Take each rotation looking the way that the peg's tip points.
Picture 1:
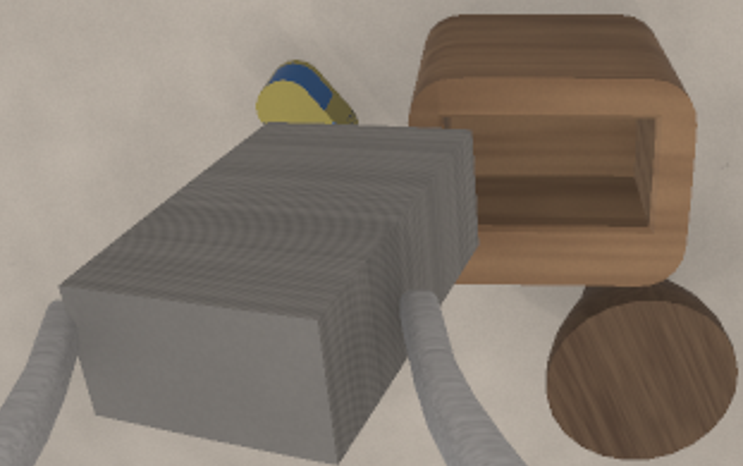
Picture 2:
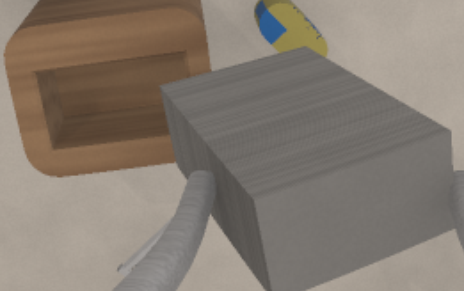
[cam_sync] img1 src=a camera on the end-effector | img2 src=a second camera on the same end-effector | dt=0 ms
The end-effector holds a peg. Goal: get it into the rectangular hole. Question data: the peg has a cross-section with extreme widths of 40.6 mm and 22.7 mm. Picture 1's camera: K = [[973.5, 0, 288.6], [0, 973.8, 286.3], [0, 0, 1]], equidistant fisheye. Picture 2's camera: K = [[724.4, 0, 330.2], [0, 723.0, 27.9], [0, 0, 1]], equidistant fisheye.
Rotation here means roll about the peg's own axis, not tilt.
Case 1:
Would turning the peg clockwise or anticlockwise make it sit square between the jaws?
Clockwise

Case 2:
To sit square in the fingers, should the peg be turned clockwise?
Yes

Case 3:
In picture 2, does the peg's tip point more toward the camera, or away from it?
Away
